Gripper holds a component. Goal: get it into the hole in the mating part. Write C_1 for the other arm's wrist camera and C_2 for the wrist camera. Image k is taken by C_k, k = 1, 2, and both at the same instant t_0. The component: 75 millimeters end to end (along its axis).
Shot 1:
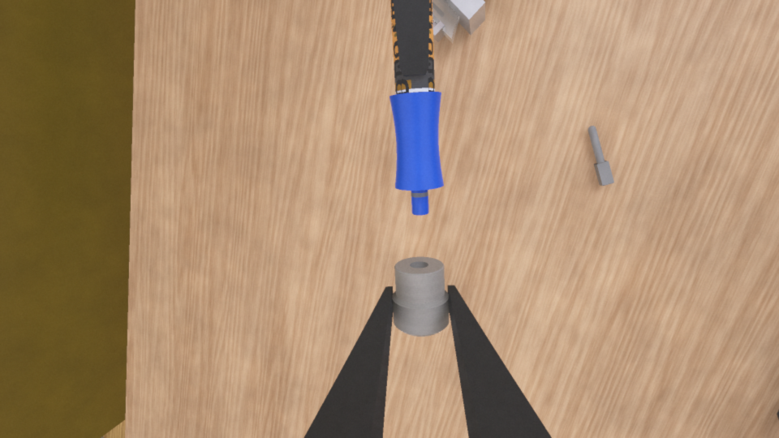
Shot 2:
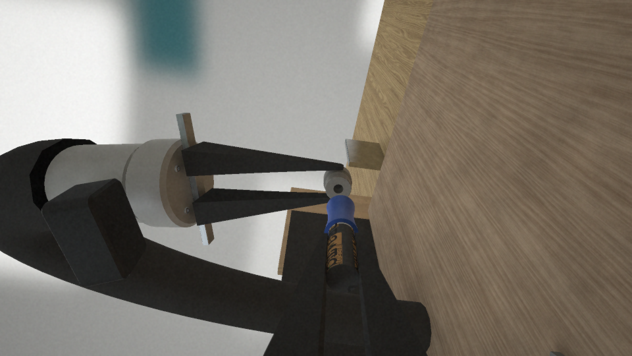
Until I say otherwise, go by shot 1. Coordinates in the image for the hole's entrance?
[419, 264]
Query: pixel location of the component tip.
[420, 213]
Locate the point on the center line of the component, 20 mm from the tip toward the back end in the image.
[418, 157]
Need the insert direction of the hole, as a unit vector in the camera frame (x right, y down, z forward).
[0.05, 0.97, 0.22]
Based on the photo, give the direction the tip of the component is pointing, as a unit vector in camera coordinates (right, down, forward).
[0.06, 0.97, 0.25]
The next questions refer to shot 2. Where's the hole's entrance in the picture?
[338, 188]
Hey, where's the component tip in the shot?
[340, 201]
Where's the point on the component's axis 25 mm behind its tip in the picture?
[340, 219]
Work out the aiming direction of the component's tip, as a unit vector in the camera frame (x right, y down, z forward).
[0.07, -0.31, 0.95]
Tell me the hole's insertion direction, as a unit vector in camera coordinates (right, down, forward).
[0.03, -0.32, 0.95]
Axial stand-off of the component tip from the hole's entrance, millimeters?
19.4 mm
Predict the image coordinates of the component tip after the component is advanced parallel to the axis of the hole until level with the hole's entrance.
[339, 190]
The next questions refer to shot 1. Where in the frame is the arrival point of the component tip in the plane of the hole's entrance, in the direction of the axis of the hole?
[422, 264]
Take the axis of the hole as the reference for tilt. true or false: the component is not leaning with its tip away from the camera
false
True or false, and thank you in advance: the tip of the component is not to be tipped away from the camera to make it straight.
True
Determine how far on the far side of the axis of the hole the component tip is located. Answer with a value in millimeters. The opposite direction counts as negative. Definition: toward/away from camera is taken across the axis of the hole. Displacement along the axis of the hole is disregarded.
0.6
